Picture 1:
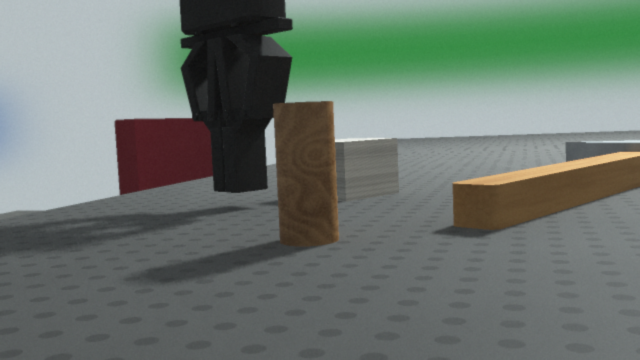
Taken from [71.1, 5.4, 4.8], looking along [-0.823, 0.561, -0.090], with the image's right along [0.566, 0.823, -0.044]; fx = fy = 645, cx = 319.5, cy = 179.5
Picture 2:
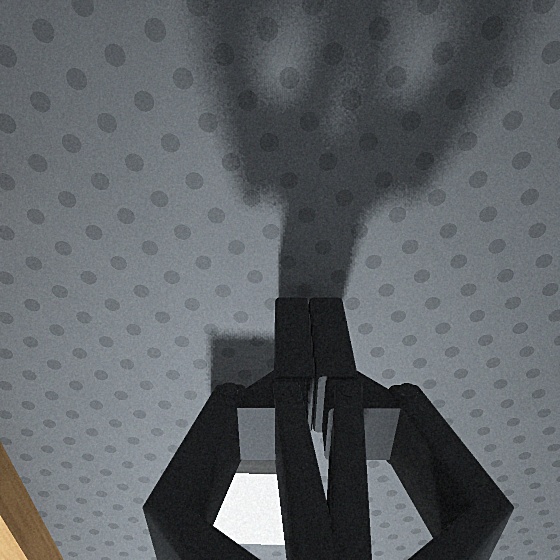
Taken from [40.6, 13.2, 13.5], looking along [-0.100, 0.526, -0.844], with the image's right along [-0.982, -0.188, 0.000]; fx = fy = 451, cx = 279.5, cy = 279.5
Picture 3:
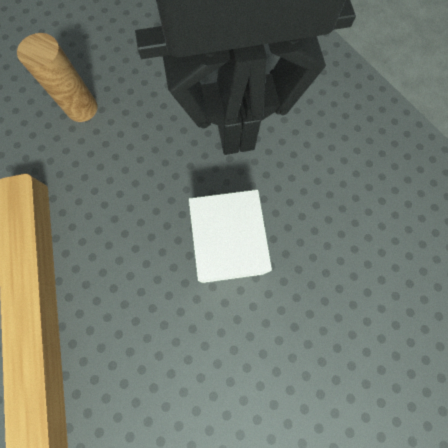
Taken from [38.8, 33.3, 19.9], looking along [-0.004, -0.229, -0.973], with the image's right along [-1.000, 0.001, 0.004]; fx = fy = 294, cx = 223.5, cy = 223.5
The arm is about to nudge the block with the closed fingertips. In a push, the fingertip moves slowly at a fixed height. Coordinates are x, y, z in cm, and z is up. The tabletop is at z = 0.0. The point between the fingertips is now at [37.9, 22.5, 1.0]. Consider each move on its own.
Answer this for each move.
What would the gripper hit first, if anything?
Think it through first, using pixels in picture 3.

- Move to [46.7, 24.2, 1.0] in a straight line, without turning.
Path of the gripper's tip: [236, 137] to [108, 159]
Height above the table: 1.0 cm to 1.0 cm
Nothing is in the way.
Answer: Nothing

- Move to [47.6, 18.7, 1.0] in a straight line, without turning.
Path of the gripper's tip: [236, 137] to [103, 90]
Height above the table: 1.0 cm to 1.0 cm
After 8.3 cm, a finger hits the cylinder at [58, 46].
Answer: The cylinder

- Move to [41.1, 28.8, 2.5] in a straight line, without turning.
Path of the gripper's tip: [236, 137] to [186, 218]
Height above the table: 1.0 cm to 2.5 cm
After 4.6 cm, a finger hits the block at [191, 198].
Answer: The block
